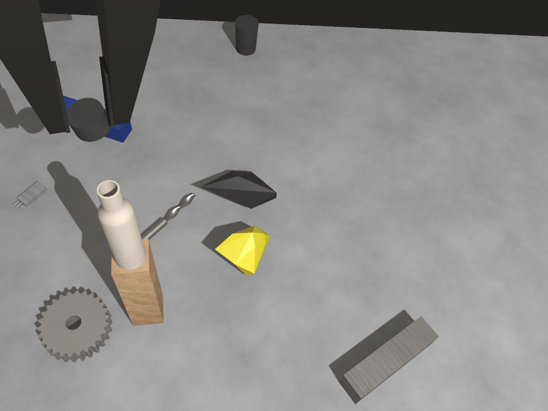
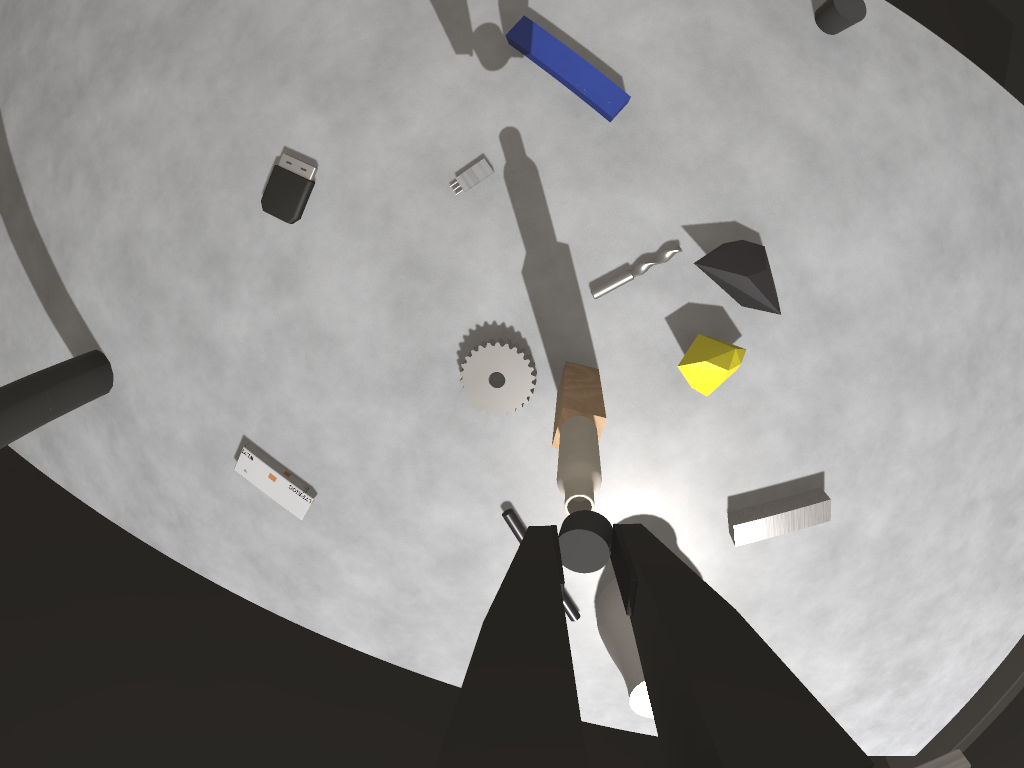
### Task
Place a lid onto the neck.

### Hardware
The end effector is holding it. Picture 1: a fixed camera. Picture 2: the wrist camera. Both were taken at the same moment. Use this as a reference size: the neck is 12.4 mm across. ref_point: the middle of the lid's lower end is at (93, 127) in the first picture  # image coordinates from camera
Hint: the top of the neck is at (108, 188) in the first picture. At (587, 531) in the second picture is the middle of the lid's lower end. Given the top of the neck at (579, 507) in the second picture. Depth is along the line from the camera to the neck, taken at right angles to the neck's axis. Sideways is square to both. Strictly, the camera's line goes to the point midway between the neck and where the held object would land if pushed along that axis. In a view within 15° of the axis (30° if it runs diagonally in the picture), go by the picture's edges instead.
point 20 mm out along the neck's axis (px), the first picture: (100, 166)
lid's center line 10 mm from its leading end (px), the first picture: (85, 114)
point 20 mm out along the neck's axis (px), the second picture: (579, 533)
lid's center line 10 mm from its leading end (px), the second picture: (582, 549)
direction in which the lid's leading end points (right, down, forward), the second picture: [0.25, -0.32, 0.91]
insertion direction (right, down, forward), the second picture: [0.09, -0.28, 0.96]
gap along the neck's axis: 36.9 mm
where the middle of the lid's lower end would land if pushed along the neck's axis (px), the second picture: (585, 481)
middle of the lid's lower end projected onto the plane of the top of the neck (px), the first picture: (107, 171)

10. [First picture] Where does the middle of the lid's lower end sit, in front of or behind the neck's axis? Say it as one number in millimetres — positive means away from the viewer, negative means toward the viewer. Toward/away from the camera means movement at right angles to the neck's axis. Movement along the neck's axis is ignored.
11.8

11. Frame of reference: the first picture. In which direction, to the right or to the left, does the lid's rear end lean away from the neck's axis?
left

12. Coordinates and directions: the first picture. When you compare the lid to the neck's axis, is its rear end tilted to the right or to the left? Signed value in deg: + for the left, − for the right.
9

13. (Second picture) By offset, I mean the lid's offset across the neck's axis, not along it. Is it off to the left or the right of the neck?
right

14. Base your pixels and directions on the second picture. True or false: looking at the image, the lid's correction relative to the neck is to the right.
False
